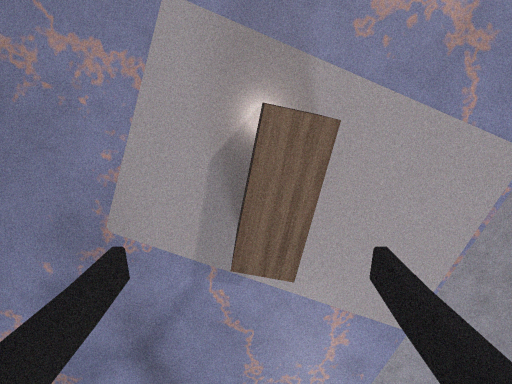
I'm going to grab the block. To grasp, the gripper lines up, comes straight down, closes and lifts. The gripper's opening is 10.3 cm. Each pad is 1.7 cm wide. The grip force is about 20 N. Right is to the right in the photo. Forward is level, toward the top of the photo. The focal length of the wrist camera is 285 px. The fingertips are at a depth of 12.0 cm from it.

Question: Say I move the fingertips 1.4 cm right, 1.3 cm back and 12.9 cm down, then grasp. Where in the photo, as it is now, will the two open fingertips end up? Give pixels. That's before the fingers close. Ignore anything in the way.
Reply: (210, 195) and (329, 194)

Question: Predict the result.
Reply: It's held firmly, and lifts cleanly.

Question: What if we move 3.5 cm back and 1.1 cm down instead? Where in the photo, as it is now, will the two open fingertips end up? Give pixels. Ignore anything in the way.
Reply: (147, 313) and (353, 313)

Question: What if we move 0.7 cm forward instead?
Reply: (125, 248) and (373, 248)

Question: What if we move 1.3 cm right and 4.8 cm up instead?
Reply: (99, 363) and (491, 364)

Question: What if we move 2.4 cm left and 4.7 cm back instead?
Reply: (91, 349) and (308, 349)

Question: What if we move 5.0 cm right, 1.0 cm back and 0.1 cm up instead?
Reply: (245, 286) and (486, 286)

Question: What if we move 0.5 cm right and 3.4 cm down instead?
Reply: (164, 229) and (356, 228)

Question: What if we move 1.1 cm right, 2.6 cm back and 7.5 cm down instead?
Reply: (195, 237) and (342, 237)

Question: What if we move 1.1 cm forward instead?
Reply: (123, 239) and (374, 239)
